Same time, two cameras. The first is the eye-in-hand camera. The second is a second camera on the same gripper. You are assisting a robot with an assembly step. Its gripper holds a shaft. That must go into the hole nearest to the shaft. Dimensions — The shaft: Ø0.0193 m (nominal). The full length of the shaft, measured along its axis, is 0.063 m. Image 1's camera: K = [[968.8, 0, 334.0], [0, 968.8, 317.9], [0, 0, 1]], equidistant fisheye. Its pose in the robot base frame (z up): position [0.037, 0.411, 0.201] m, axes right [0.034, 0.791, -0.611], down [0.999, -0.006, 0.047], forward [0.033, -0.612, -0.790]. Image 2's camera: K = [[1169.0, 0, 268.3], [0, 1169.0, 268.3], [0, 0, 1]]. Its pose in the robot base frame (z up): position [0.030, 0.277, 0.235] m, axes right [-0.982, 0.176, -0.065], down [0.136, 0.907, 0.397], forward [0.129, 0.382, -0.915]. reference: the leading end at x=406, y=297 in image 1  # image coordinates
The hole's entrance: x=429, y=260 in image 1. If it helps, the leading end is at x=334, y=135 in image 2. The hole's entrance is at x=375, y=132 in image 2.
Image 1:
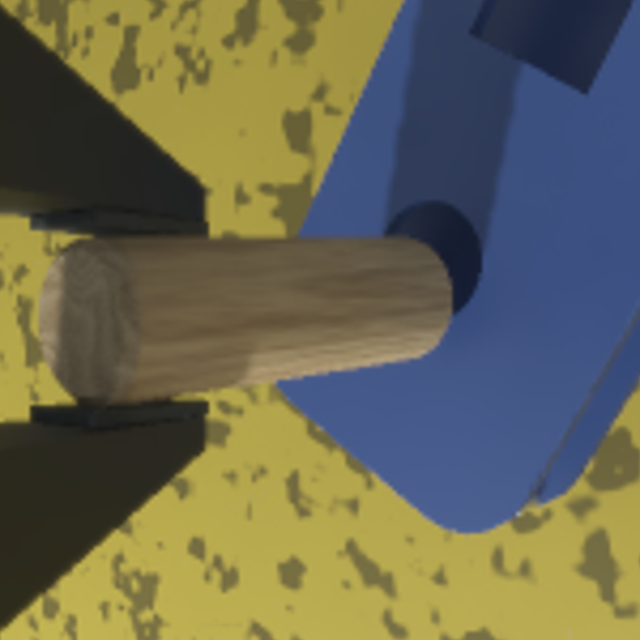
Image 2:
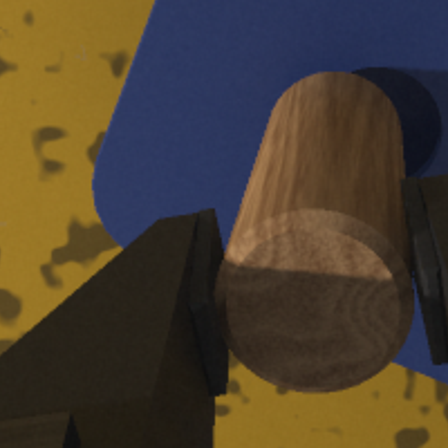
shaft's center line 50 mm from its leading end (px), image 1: x=164, y=316
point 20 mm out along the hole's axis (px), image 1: x=355, y=260
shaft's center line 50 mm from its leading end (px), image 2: x=318, y=261
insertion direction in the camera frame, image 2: [0.06, -0.40, 0.92]
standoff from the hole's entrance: 4.4 mm
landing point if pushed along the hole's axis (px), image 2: x=334, y=126
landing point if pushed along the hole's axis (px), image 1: x=420, y=297
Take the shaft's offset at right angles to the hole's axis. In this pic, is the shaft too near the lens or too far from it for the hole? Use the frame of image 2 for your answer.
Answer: Too near
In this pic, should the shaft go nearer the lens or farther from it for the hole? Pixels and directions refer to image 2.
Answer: Farther
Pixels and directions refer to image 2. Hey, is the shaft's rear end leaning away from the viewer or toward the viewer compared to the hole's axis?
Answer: toward
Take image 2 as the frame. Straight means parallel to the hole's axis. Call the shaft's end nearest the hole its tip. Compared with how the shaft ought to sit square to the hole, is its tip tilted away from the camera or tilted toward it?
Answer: Away from the camera
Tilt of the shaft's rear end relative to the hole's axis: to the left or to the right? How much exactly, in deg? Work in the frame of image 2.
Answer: left, 1°
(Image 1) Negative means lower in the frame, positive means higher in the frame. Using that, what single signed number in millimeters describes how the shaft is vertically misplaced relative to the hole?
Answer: -5.8 mm
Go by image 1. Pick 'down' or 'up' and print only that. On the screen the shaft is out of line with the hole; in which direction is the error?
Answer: down
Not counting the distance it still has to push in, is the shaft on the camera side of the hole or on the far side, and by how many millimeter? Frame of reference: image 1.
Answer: On the far side, 1.7 mm.
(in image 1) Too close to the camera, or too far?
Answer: Too far.
